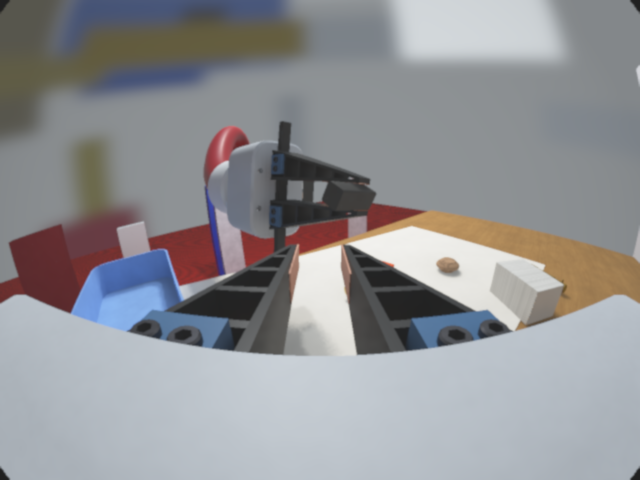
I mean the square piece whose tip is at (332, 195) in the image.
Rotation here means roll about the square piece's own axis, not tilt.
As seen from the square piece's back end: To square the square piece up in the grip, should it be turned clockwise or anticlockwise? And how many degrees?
Clockwise, 24.4 degrees
